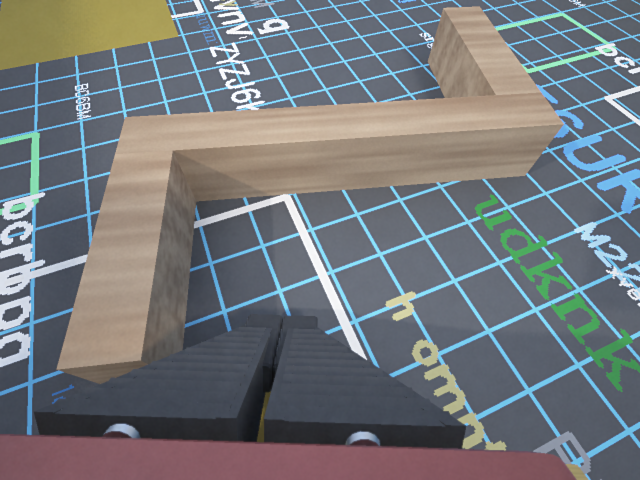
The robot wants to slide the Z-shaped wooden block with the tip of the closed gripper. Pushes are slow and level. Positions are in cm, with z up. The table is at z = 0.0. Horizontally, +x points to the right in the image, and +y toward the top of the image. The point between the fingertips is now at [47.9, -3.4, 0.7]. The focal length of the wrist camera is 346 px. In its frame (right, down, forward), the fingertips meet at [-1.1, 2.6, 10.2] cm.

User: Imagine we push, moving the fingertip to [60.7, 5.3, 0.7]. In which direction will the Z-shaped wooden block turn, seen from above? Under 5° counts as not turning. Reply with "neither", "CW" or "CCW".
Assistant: neither
